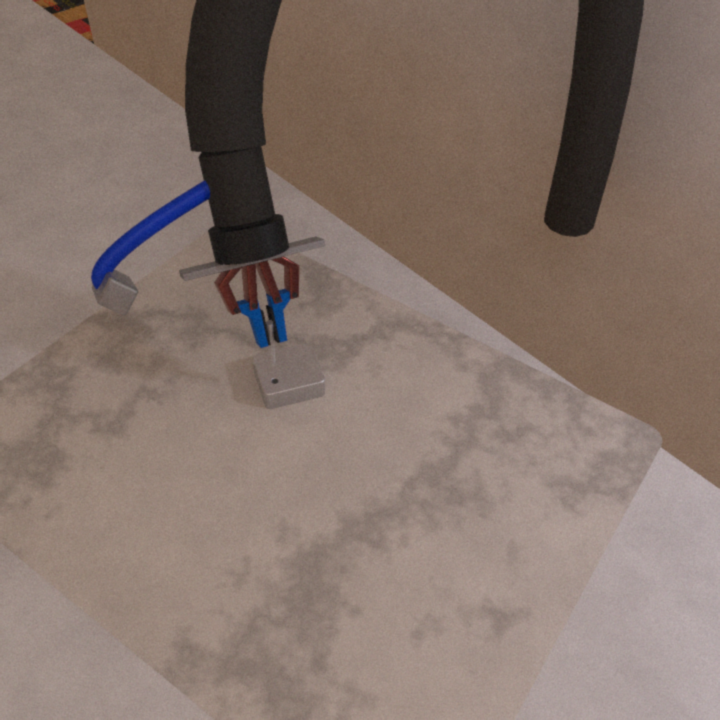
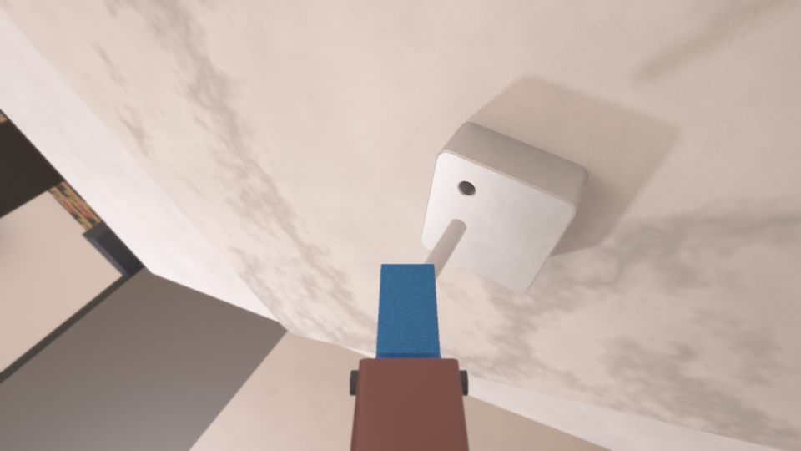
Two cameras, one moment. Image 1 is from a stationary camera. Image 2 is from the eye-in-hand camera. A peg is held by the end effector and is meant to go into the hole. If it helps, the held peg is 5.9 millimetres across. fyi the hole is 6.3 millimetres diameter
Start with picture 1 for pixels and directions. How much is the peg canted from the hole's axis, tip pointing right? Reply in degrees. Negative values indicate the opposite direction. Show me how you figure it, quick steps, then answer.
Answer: Tip at (272, 363)
50 mm back along its center line: (269, 322)
If it were straight, that would be at (268, 323)
The difference has a component of 0.9 px right
At about 1.21 px/mm, that's 0.9 / 1.21 = 0.7 mm
Its tail end leans asin(0.7 / 50) = 1° that way, so its tip points left
=> -1
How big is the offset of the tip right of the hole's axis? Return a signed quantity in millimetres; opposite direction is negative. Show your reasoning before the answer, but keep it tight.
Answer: Tip at (272, 363), hole at (275, 380)
Gap along the axis ≈ 18.0 mm
Pushed straight in, it lands at (273, 377)
Its miss has a component of 1.3 px left
Scale that way ≈ 1.12 px/mm
Offset = 1.3 / 1.12 = 1.2 mm
=> -1.2
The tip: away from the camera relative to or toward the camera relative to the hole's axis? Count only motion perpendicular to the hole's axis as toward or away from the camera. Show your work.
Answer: Picture 1: tip at (272, 363), hole at (275, 380)
Picture 2: tip at (458, 225), hole at (466, 189)
Let g be the gap along the axis, d the offset away from picture 1's camera, and s the offset to the right in picture 1
s ≈ -1.2 mm
In picture 1 it looks 15.3 mm out along the axis: 0.66 g + 0.75 d = 15.3
In picture 2 it looks 4.6 mm across the axis (right is positive): 1.0 d + 0.04 s = 4.6
Solving: g = 17.9 mm, d = 4.6 mm
=> away
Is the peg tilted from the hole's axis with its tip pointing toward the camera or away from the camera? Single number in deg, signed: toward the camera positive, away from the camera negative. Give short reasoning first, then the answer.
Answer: Tip at (272, 363)
50 mm back along its center line: (269, 322)
If it were straight, that would be at (268, 323)
The difference has a component of 0.2 px away from the camera
At about 0.84 px/mm, that's 0.2 / 0.84 = 0.2 mm
Its tail end leans asin(0.2 / 50) = 0° that way
=> 0
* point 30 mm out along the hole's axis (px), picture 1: (273, 358)
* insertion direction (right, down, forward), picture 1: [-0.03, 0.68, 0.74]
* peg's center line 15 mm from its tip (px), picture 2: (439, 256)
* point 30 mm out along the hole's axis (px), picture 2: (429, 244)
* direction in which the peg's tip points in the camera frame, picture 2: [0.48, -0.65, 0.58]
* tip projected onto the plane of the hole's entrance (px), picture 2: (478, 193)
